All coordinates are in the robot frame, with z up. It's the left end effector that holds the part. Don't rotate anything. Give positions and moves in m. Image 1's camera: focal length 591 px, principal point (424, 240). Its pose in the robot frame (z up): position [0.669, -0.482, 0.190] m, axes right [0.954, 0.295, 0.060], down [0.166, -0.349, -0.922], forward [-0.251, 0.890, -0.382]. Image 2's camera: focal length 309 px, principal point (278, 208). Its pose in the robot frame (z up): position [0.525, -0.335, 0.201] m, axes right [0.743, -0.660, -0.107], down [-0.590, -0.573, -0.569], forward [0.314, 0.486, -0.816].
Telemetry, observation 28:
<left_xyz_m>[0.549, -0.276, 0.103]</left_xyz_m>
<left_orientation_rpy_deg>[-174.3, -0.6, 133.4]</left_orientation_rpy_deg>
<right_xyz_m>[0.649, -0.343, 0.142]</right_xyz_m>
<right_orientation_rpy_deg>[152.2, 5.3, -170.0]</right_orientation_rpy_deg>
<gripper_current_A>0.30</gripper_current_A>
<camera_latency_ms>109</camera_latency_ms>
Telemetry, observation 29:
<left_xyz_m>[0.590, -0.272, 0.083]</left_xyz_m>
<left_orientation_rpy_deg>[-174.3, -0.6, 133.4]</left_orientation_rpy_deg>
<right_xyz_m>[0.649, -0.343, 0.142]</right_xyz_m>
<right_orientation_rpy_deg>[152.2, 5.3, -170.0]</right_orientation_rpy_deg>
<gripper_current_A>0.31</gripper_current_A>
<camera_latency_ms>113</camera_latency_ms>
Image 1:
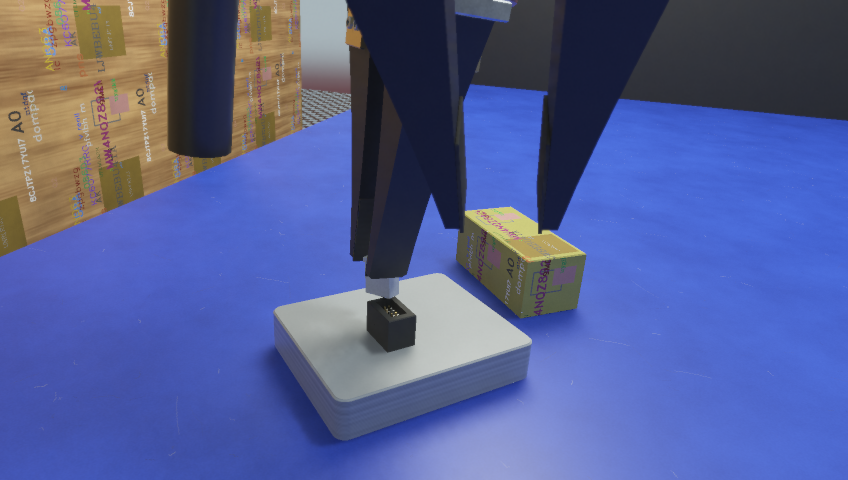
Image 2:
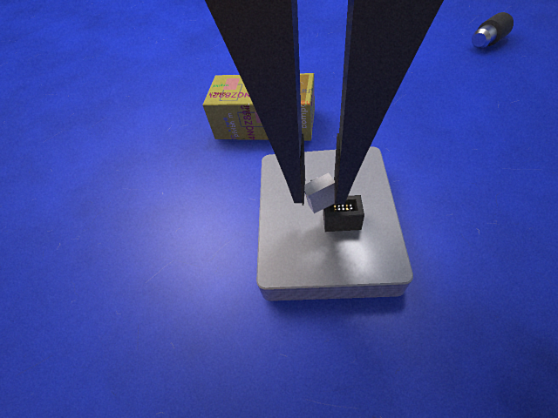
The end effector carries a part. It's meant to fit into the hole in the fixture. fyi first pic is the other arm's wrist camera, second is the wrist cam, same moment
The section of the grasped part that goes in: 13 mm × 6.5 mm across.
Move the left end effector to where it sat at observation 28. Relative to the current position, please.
[-0.041, -0.004, 0.020]

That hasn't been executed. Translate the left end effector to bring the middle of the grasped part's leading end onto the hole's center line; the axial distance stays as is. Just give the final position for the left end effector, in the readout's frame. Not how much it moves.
[0.597, -0.280, 0.083]
